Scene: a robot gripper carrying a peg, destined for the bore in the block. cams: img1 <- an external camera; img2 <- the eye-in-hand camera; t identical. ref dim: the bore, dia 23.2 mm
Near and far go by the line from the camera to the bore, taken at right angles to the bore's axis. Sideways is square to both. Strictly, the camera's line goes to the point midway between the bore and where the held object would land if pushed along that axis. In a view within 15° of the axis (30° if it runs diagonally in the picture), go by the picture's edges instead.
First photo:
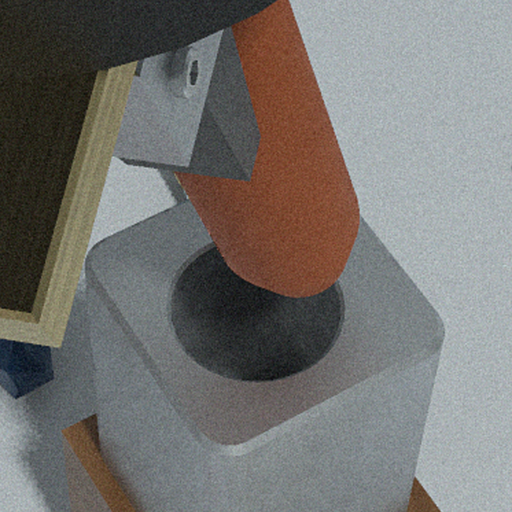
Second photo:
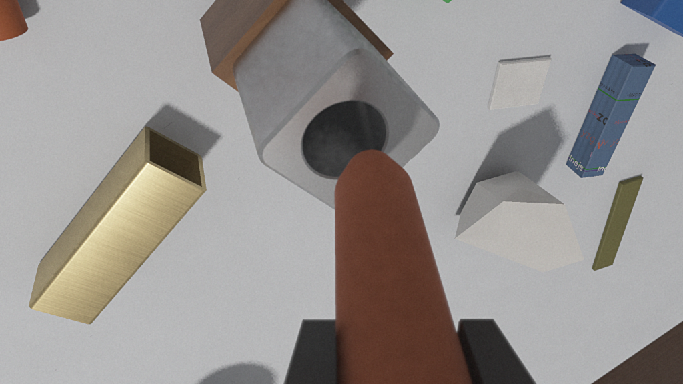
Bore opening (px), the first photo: (255, 305)
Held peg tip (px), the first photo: (300, 252)
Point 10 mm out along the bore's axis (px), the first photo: (258, 263)
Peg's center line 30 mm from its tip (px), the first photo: (259, 160)
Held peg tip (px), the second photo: (370, 172)
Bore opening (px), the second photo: (345, 141)
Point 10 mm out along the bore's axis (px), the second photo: (357, 162)
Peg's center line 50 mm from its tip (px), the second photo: (390, 303)
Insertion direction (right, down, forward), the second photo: [-0.29, -0.59, 0.75]
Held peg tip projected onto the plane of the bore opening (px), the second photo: (360, 154)
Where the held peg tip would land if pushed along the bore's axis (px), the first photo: (297, 287)
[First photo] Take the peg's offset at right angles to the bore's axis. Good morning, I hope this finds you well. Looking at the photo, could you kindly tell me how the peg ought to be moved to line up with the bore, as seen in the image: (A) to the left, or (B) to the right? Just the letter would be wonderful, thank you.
A
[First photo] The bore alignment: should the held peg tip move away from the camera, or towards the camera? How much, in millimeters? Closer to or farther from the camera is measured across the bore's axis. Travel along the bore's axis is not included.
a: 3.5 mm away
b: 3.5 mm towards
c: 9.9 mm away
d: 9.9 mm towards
b
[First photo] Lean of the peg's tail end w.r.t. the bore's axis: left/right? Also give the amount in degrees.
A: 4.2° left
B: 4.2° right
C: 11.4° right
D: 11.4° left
D
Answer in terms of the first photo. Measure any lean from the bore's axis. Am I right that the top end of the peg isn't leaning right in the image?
Yes
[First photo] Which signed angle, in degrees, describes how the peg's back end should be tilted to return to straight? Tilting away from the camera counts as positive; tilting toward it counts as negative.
+14.4°
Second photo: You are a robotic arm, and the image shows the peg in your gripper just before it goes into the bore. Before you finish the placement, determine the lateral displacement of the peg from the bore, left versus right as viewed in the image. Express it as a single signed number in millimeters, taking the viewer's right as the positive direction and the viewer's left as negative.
+1.7 mm
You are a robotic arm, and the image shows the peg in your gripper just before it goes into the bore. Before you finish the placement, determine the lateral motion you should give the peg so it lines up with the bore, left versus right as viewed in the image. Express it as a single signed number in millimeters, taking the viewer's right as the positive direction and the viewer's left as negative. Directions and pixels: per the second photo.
-1.7 mm
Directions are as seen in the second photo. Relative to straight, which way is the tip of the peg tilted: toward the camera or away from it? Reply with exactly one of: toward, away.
away
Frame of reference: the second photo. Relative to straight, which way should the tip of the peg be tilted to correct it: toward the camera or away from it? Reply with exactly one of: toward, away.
toward
